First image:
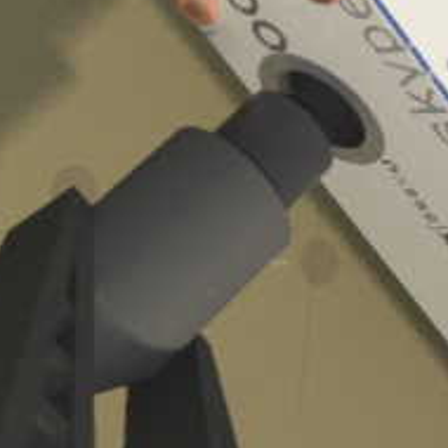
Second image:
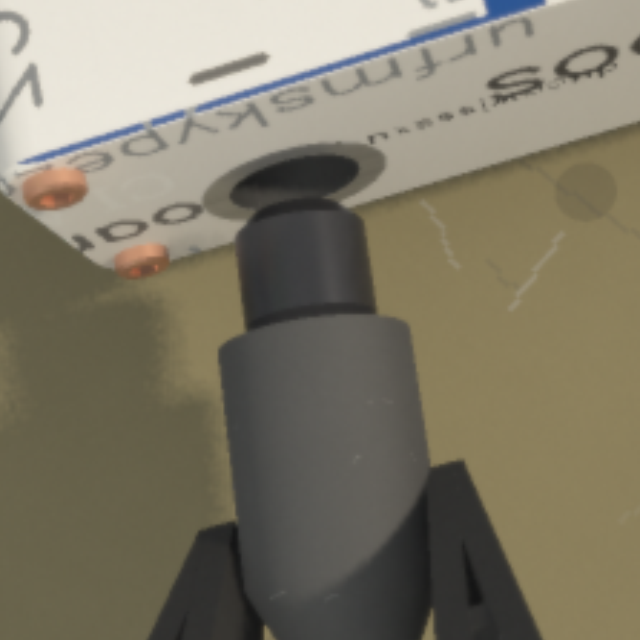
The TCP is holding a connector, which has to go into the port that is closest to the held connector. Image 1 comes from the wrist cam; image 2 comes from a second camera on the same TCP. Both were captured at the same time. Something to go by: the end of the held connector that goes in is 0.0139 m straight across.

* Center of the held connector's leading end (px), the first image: (301, 122)
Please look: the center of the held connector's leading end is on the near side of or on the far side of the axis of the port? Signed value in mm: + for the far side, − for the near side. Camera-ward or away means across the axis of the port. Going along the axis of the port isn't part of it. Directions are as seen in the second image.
1
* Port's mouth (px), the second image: (294, 183)
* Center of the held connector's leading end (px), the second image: (297, 213)
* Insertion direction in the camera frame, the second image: [-0.22, -0.92, 0.31]
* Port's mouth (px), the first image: (320, 109)
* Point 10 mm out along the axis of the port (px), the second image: (316, 270)
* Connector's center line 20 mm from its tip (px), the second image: (321, 398)
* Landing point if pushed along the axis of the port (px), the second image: (290, 186)
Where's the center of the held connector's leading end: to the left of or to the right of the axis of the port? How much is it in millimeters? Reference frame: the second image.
1 mm left
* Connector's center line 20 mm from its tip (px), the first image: (198, 218)
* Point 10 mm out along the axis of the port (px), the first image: (275, 161)
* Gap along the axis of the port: 3 mm
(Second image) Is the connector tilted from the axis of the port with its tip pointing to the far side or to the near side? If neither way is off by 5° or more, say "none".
none
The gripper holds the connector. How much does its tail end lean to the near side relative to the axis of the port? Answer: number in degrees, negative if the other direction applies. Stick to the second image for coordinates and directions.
-1
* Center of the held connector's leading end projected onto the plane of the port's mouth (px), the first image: (315, 106)
